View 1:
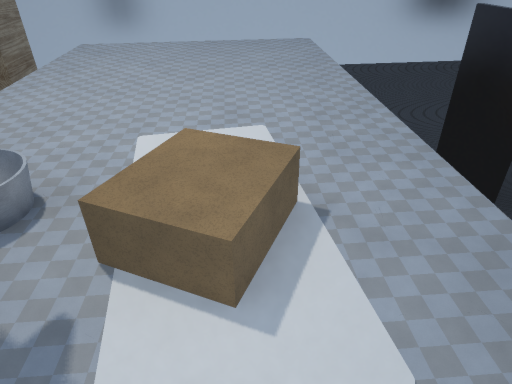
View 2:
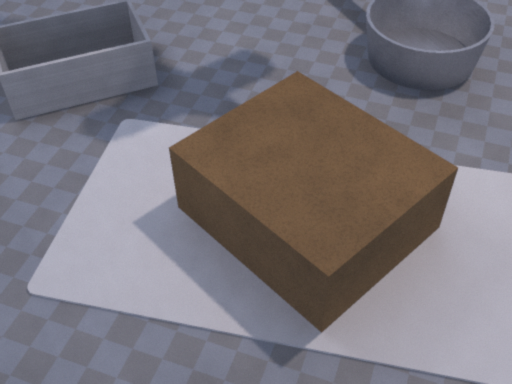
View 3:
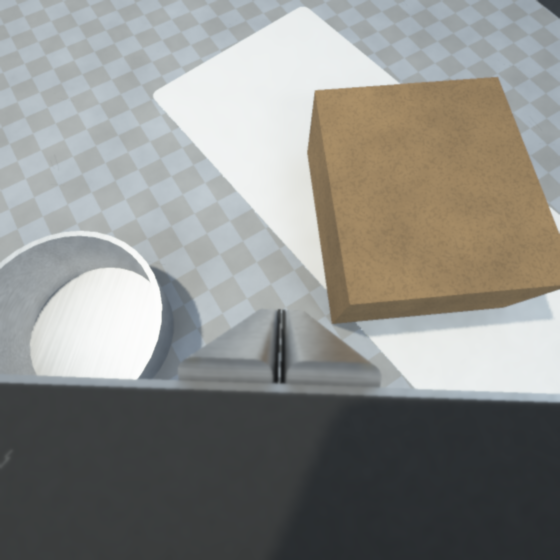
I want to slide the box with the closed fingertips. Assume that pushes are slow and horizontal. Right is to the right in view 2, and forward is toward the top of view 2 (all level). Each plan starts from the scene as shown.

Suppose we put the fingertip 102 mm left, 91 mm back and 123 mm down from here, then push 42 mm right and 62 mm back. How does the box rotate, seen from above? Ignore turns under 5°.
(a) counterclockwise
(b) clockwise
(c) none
a

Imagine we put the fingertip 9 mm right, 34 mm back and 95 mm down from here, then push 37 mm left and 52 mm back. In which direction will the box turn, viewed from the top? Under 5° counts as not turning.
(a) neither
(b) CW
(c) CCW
c

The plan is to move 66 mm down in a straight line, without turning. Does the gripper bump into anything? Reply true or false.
false
